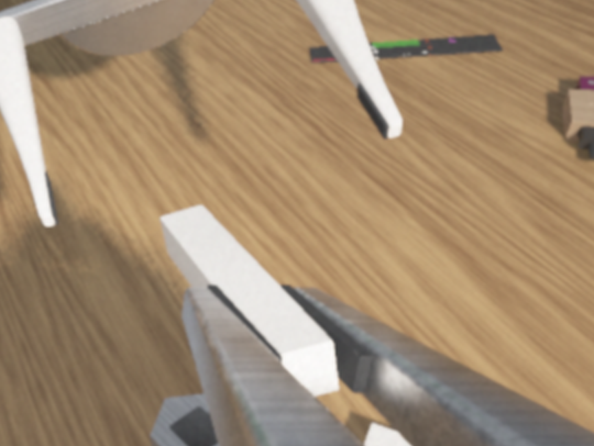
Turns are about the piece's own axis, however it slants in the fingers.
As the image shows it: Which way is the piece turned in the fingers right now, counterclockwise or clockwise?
counterclockwise
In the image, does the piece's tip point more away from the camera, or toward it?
away
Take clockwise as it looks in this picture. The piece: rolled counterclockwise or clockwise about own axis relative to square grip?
counterclockwise
